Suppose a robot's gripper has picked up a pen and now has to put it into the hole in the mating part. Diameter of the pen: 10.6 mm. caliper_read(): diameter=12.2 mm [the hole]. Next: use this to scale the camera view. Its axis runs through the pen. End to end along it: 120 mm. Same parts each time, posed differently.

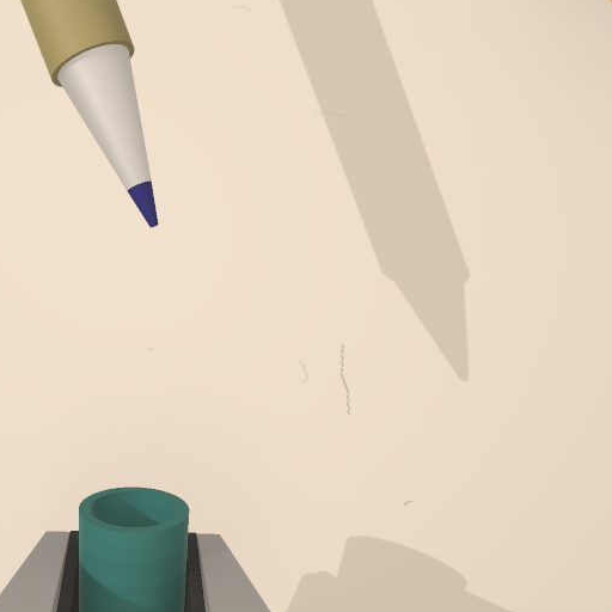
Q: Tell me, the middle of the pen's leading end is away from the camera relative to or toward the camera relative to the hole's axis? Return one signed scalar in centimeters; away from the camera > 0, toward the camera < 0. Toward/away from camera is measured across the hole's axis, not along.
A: 0.00

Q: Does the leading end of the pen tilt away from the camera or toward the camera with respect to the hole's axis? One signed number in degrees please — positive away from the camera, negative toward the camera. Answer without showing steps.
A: -12

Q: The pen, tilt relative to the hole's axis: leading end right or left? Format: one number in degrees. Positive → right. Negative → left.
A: 23

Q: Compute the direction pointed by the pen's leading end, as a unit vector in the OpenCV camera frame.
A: [0.36, 0.93, 0.12]

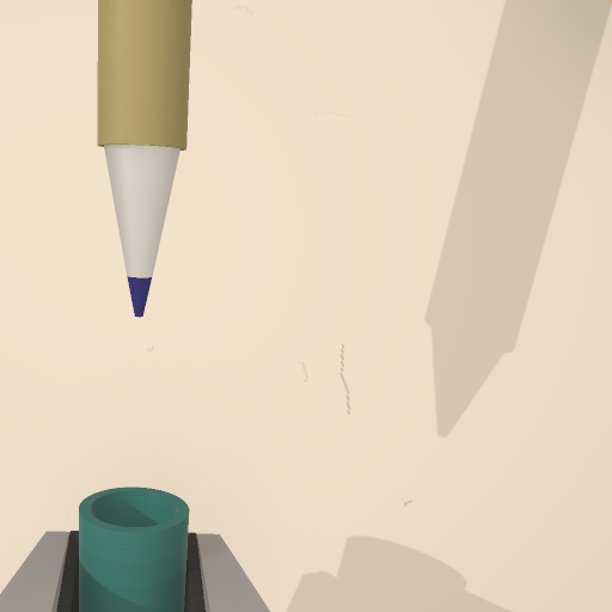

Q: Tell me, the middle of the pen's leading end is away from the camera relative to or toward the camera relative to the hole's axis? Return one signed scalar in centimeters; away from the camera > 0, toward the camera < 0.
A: -0.01

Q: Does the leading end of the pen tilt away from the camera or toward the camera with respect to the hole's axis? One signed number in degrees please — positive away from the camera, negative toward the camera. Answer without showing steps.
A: 0

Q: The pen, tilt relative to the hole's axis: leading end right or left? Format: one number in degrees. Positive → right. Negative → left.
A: 0

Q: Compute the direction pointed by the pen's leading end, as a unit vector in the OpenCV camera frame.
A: [-0.04, 0.95, 0.30]

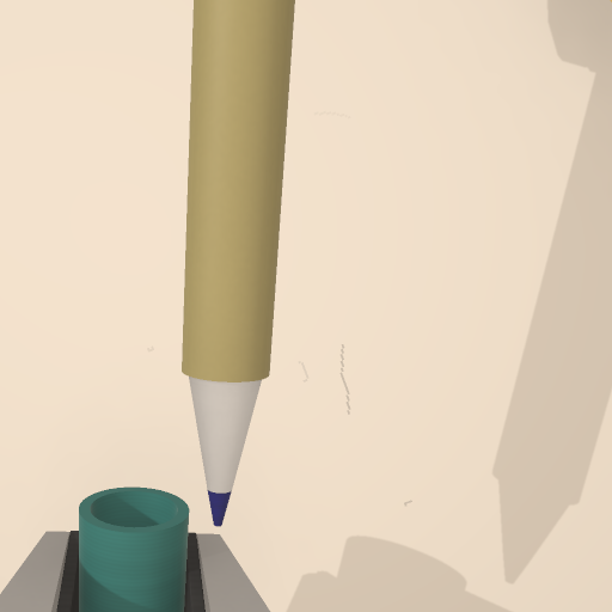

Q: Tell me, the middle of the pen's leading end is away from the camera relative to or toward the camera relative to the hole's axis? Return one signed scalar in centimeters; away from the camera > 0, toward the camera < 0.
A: -0.73

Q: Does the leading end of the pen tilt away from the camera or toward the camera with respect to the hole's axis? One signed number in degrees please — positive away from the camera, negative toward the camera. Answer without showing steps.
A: -1

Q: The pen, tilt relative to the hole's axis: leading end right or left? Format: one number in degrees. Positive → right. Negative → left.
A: 1

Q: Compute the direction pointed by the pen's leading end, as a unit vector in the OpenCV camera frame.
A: [-0.03, 0.96, 0.29]

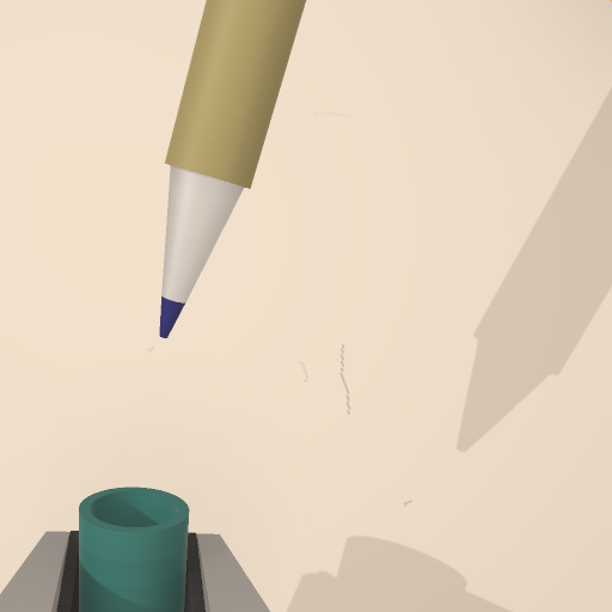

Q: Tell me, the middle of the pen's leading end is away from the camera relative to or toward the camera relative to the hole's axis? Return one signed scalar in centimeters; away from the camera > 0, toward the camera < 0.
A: -0.10

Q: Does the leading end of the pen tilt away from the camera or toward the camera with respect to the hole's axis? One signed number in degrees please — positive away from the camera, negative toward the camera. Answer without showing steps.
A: 2

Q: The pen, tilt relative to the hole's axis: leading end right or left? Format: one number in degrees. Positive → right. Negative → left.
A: -13

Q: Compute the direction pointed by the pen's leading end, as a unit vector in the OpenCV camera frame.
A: [-0.27, 0.91, 0.32]

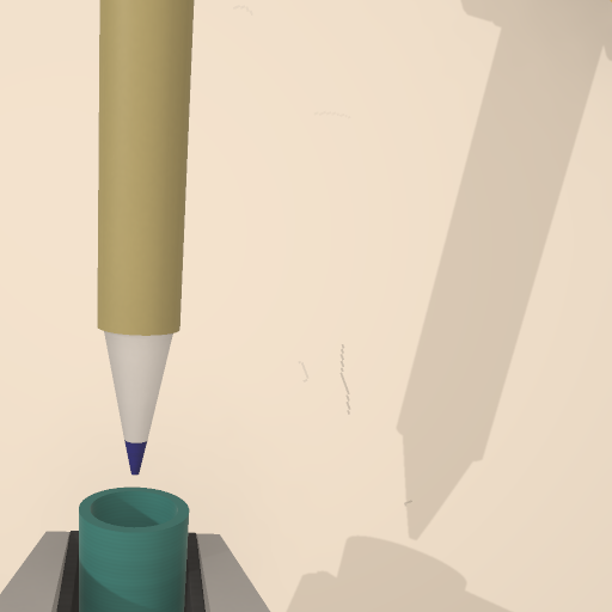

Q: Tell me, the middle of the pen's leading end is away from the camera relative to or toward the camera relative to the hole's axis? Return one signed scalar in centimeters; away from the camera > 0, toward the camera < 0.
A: 0.00

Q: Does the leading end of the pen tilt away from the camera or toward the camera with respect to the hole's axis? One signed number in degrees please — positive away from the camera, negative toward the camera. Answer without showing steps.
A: 0

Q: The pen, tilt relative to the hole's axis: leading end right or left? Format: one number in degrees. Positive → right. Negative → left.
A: 0

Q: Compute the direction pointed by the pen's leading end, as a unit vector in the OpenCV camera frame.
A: [-0.04, 0.95, 0.31]

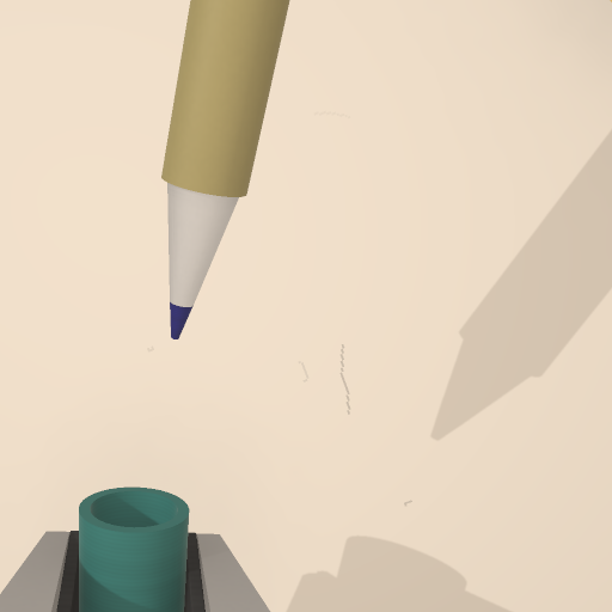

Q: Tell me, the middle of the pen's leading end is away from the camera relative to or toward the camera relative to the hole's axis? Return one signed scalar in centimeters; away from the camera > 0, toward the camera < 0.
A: 0.40

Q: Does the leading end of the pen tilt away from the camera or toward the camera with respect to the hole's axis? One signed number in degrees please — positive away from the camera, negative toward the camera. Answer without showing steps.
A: 11

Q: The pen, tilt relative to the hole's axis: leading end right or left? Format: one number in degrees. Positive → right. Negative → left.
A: -8

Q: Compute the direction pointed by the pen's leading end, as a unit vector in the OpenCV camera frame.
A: [-0.18, 0.86, 0.47]

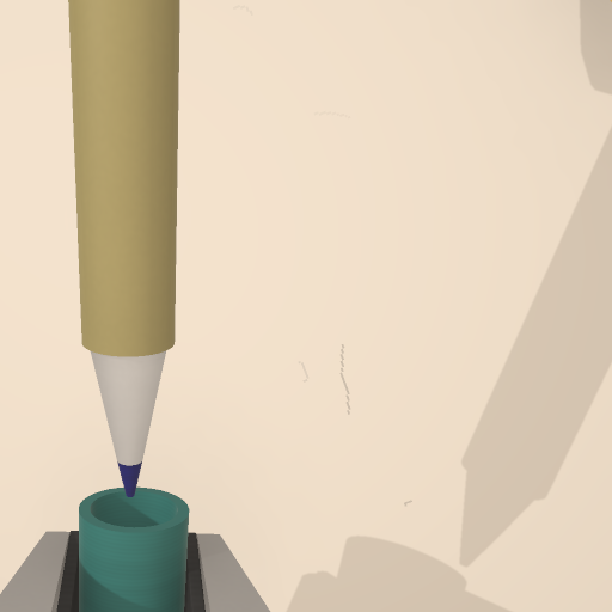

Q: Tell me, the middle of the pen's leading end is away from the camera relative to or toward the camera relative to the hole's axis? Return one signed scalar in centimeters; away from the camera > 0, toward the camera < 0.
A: -0.82

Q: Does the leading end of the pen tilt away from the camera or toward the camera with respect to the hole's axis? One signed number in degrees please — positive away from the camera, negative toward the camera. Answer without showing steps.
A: 7

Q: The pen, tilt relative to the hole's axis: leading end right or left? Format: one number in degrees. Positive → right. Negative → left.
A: 2

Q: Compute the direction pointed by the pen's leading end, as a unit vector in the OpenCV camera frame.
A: [-0.02, 0.91, 0.42]

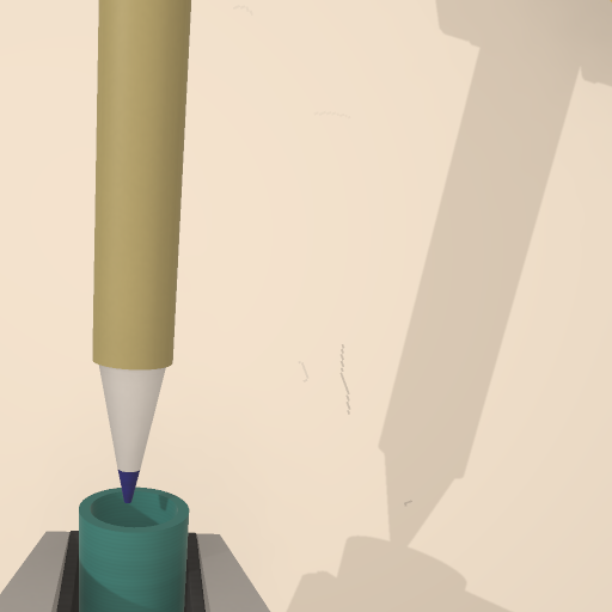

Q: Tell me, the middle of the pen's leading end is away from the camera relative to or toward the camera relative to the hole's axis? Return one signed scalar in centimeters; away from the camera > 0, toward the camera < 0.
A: 0.12

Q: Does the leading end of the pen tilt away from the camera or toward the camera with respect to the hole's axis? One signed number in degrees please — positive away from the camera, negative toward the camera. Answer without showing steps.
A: -1

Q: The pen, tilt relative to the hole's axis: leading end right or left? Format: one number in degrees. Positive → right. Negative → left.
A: -1

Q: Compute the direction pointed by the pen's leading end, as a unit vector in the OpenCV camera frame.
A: [-0.05, 0.95, 0.30]
